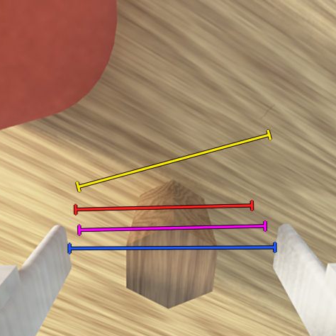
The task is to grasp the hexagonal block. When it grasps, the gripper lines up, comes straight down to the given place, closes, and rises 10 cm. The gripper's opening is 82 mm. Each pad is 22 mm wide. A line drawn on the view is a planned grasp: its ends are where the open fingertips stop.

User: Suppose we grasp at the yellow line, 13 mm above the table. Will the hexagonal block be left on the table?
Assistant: Yes
